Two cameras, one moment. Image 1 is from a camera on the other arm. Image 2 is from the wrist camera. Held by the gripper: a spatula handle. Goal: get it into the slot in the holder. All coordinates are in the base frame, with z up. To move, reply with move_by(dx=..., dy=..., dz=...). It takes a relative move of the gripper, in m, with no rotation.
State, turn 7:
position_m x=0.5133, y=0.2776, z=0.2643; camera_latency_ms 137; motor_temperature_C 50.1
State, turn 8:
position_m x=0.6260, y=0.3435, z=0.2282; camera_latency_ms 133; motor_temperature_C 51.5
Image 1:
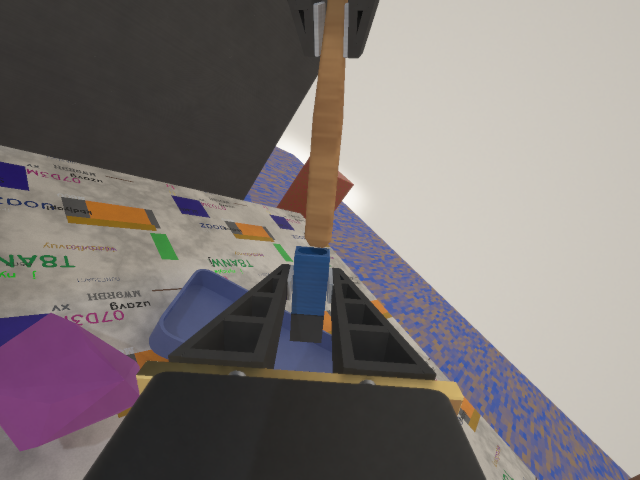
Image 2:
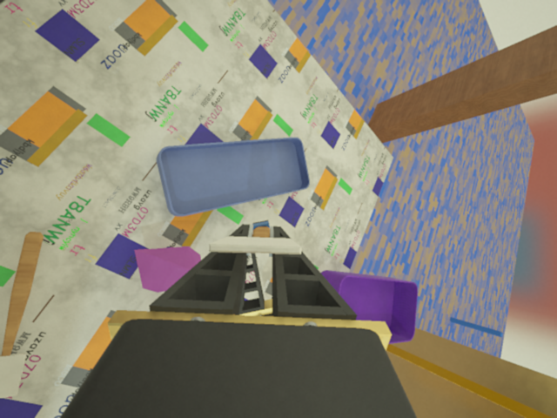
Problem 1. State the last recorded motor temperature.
51.5 C
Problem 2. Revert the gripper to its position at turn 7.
move_by(dx=-0.1127, dy=-0.0659, dz=0.0361)
